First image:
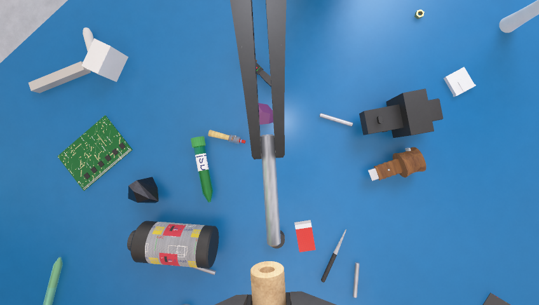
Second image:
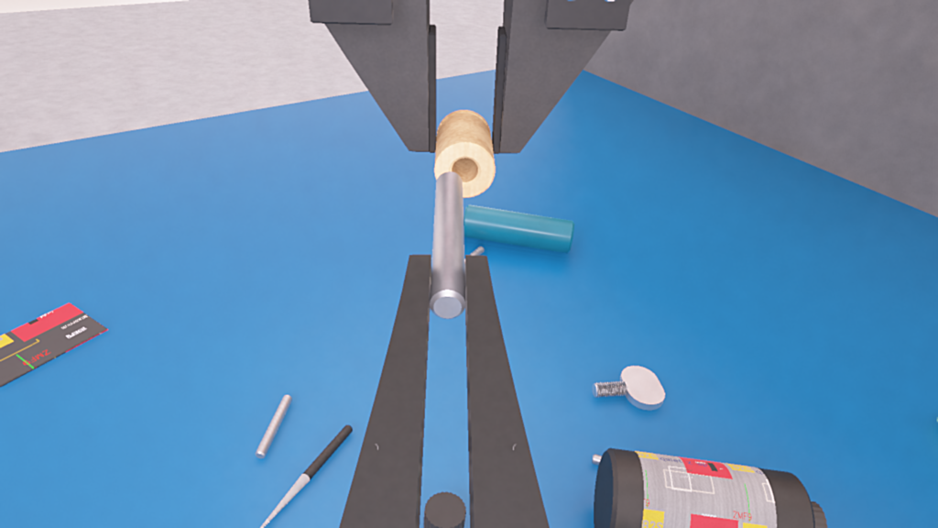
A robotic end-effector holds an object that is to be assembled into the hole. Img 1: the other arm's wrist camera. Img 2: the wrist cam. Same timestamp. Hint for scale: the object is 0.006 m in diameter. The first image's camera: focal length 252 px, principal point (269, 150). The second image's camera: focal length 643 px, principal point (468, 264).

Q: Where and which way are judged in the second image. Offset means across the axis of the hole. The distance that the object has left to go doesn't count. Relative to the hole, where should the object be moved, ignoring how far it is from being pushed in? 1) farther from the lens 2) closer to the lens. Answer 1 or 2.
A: 1
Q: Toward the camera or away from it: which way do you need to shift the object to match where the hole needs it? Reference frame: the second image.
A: Away
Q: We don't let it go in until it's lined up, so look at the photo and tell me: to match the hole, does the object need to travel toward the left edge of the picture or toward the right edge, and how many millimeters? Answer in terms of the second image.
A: Toward the right edge, 3.7 mm
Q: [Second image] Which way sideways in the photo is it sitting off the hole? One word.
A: left
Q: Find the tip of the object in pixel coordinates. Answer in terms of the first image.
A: (274, 244)
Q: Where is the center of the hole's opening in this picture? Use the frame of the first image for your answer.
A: (267, 268)
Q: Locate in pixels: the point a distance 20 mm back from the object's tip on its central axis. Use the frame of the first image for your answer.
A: (271, 197)
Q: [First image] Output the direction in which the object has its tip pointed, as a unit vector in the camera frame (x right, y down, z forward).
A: [0.06, 1.00, 0.01]
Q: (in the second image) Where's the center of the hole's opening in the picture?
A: (464, 171)
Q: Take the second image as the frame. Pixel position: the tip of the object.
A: (449, 182)
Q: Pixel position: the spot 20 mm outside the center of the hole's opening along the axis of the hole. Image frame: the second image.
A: (466, 210)
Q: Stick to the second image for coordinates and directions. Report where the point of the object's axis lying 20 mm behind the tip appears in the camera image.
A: (448, 226)
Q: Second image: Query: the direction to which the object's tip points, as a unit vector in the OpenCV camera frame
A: [-0.02, -0.55, 0.84]
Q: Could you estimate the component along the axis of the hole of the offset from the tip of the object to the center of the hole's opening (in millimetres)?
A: 11.4
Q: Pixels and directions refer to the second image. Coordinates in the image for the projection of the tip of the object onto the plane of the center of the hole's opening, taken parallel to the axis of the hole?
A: (449, 161)
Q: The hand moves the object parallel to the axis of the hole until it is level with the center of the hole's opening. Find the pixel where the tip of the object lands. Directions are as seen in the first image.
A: (275, 270)
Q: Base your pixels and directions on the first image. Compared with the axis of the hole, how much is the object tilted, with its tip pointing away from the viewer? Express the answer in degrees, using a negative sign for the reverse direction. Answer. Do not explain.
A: 0
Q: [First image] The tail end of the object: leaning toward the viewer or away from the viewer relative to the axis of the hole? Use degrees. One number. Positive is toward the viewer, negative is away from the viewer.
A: 0
